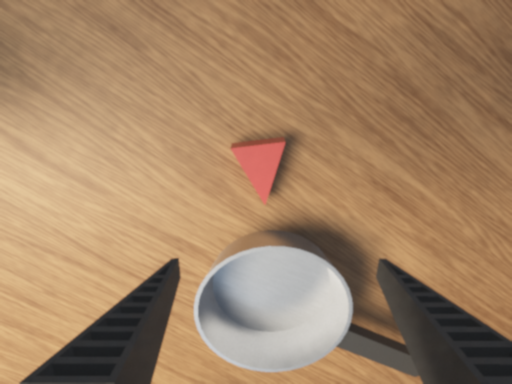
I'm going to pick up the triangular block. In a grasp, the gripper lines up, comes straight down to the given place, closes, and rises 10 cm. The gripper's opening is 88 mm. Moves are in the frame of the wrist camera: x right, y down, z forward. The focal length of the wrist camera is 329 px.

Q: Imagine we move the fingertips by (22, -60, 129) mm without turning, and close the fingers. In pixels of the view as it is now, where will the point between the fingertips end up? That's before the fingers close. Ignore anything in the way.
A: (294, 161)

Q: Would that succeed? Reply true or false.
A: false

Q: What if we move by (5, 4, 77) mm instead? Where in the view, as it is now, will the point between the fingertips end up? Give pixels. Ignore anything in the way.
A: (278, 247)

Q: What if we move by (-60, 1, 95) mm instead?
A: (187, 238)

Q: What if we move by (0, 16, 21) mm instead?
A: (275, 290)

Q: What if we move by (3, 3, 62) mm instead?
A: (276, 250)
